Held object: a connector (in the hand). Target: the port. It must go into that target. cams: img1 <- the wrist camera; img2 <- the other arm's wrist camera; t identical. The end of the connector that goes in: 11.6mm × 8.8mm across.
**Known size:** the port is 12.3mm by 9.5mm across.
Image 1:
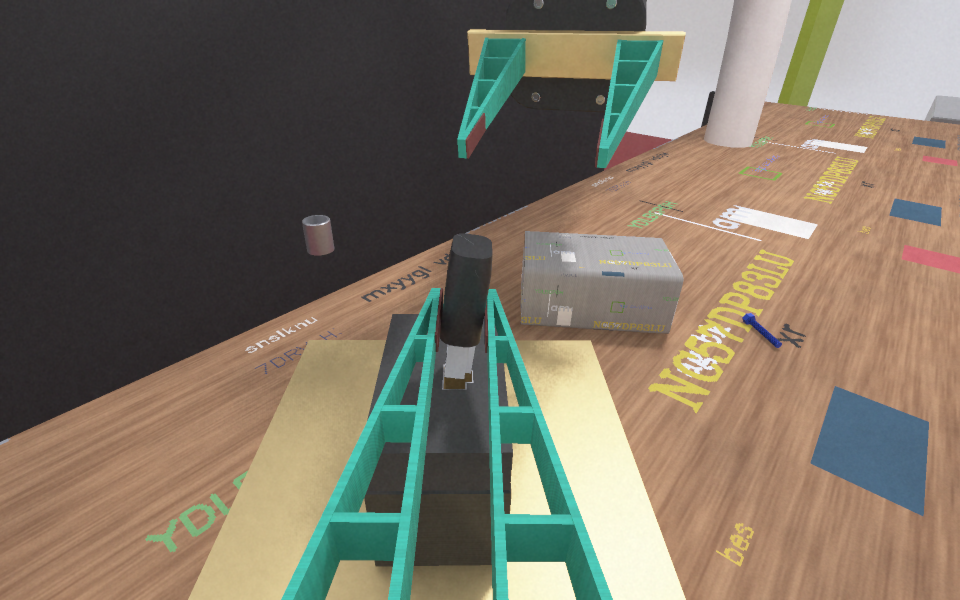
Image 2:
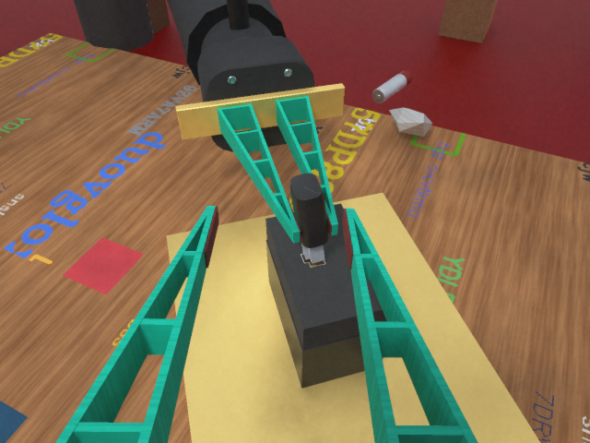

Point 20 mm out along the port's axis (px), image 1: [454, 328]
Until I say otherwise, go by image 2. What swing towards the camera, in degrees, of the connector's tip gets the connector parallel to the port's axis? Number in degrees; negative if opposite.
3
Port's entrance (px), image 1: [454, 376]
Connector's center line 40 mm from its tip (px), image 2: [307, 195]
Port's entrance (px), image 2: [314, 256]
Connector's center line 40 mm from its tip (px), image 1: [470, 262]
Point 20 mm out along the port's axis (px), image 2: [315, 228]
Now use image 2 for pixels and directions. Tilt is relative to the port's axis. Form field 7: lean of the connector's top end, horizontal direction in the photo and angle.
Left, 6°
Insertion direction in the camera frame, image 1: [-0.02, 0.85, 0.52]
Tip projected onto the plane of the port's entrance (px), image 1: [454, 374]
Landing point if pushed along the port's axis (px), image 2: [314, 257]
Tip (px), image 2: [315, 253]
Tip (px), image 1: [454, 367]
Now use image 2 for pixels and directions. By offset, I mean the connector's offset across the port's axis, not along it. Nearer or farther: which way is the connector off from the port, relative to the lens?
Nearer
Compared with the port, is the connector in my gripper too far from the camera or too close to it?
It's too close to the camera.
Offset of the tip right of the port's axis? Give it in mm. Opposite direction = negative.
0.4
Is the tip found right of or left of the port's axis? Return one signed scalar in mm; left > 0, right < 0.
-0.4
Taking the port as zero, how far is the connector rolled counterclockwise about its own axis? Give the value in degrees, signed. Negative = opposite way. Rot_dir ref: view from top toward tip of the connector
-1
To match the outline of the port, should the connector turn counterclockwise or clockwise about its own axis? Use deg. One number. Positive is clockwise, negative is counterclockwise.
-1
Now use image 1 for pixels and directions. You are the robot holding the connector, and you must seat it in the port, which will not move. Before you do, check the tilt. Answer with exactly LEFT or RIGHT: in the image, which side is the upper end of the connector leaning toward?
RIGHT
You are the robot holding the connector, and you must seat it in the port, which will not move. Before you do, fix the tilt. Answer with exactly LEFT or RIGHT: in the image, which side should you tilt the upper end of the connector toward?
LEFT
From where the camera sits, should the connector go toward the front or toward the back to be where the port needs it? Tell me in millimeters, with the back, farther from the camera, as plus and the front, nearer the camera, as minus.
-1.0 mm
